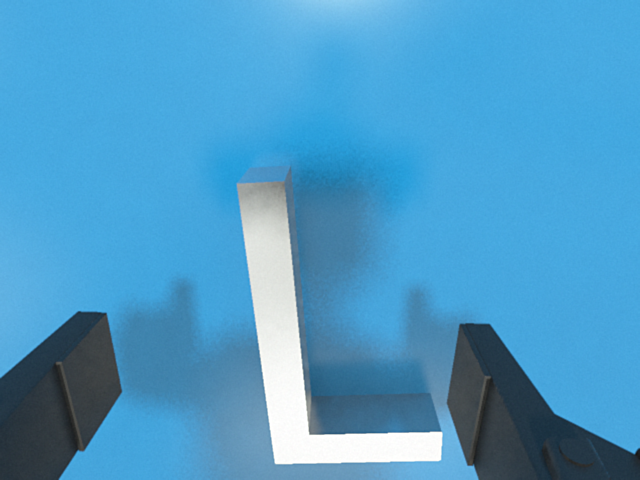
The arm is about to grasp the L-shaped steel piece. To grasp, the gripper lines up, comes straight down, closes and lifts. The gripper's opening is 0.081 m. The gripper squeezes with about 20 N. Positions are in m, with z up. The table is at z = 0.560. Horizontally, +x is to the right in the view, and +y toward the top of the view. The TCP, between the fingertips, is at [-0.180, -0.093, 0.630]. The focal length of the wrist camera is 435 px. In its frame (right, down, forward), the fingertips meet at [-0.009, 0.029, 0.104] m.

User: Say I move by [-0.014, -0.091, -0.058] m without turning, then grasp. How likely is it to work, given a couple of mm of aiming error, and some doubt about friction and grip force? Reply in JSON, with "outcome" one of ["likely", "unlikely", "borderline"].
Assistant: {"outcome": "unlikely"}

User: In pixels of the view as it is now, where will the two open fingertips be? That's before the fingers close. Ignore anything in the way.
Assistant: [181, 439] and [362, 446]

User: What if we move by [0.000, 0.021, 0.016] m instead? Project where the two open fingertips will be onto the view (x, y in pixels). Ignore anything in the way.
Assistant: [57, 312] and [486, 325]

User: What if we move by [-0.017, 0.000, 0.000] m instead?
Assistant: [45, 352] and [379, 363]

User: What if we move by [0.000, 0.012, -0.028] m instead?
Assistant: [152, 260] and [432, 268]

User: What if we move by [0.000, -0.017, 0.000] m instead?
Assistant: [127, 408] and [444, 419]

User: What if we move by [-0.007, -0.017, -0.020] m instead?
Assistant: [131, 358] and [403, 367]

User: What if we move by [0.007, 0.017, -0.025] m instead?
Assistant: [169, 248] and [460, 256]
